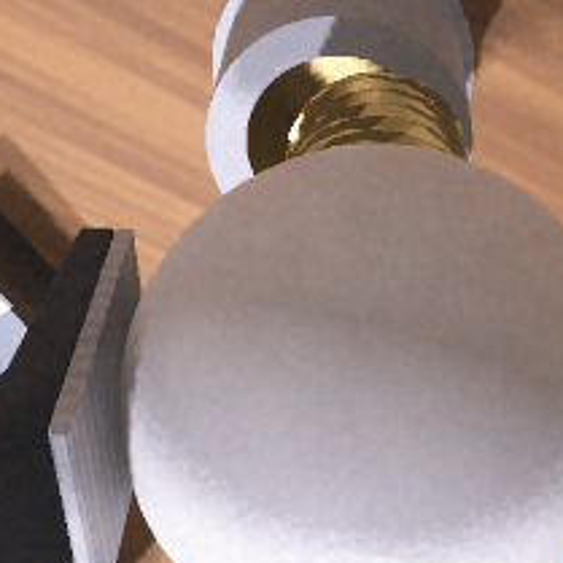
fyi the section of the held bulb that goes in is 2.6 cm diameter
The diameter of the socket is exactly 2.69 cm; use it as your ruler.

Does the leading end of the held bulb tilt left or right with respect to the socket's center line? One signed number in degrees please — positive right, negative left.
0
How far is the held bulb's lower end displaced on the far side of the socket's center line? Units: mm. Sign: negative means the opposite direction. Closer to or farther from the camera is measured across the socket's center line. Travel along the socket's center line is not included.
-0.3
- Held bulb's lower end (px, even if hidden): x=377, y=152
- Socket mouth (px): x=339, y=145
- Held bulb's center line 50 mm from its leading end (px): x=377, y=358
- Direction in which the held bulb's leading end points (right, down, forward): [0.00, -0.59, 0.81]
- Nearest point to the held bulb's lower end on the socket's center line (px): x=339, y=153
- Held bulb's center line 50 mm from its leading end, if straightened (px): x=377, y=358
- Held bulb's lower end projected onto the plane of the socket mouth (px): x=377, y=144
